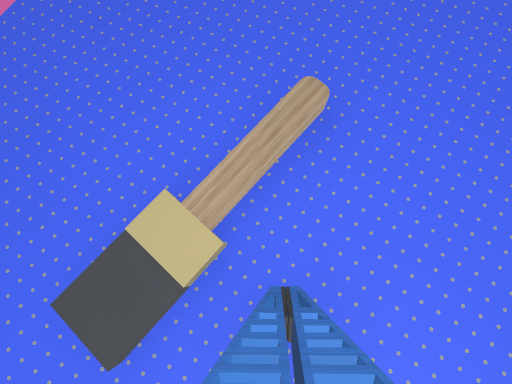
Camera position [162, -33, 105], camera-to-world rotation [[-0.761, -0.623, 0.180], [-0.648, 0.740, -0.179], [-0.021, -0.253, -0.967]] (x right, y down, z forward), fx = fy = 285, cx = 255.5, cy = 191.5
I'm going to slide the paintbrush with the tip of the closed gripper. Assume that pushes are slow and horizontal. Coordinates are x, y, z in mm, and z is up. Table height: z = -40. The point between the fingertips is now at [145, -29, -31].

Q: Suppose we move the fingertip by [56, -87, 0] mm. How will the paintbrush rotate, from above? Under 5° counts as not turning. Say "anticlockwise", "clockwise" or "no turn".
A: anticlockwise

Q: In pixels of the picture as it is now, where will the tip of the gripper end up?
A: [305, 97]

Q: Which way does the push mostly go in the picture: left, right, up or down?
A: up

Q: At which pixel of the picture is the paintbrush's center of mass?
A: [195, 218]
